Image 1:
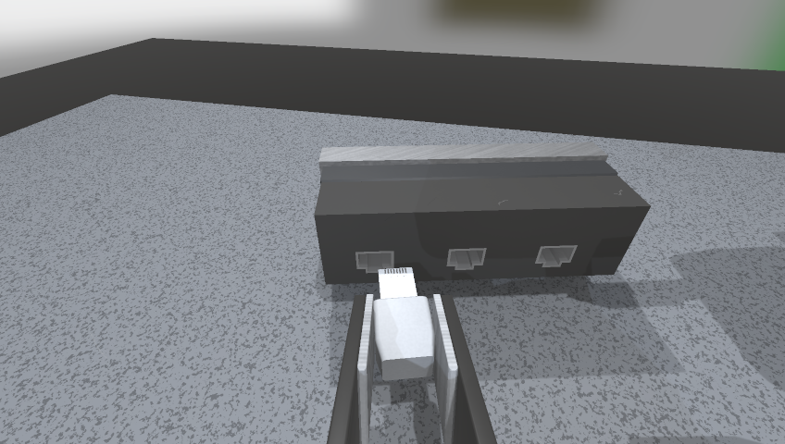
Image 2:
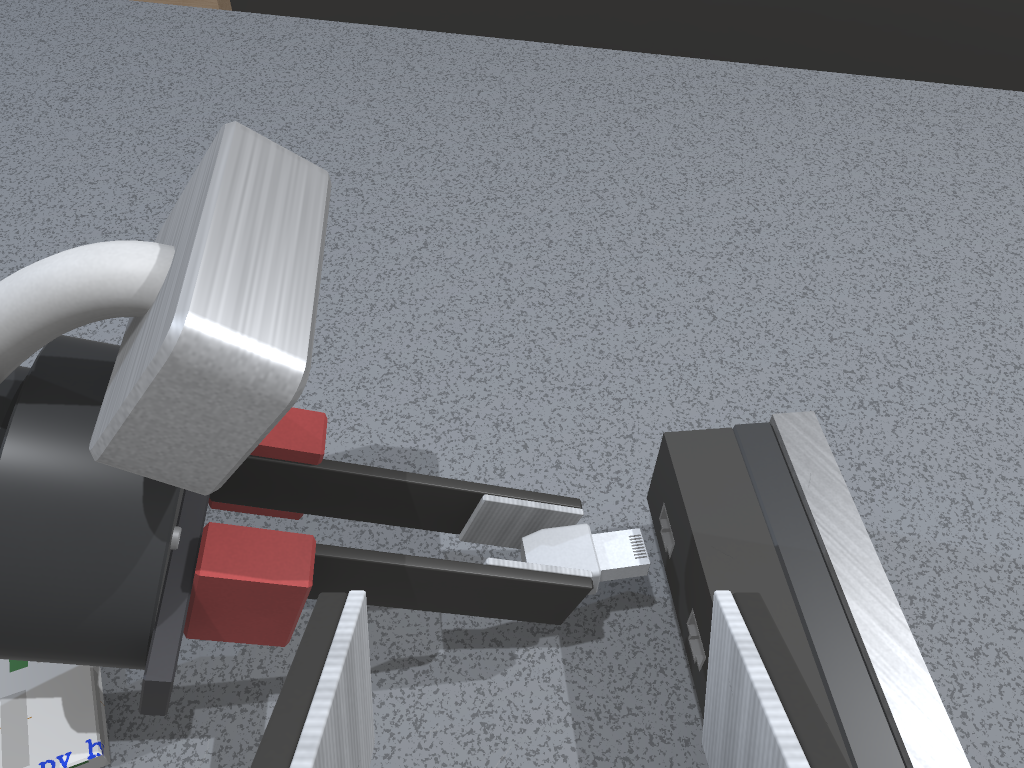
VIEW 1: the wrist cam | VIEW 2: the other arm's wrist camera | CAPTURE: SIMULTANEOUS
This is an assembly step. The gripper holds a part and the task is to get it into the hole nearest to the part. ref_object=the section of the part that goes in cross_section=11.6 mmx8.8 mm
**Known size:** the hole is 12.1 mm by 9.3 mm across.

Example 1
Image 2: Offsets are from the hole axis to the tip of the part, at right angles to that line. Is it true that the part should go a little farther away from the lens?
Yes
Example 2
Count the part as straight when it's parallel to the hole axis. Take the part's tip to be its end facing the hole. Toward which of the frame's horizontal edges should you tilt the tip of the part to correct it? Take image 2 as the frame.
Toward the bottom edge
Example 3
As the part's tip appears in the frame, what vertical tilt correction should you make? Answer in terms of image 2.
Tip tilted down
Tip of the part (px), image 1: (394, 274)
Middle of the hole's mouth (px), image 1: (374, 260)
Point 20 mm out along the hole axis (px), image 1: (375, 304)
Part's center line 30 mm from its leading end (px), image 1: (405, 353)
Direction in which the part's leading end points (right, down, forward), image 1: [-0.09, -0.59, 0.80]
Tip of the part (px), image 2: (643, 551)
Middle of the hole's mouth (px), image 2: (666, 530)
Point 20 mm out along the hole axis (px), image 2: (599, 536)
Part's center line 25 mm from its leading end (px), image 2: (558, 562)
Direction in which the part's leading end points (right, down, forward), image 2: [0.99, -0.10, 0.13]
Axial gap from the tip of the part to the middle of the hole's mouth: 8.6 mm
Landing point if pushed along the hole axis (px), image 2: (673, 548)
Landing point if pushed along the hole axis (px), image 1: (393, 257)
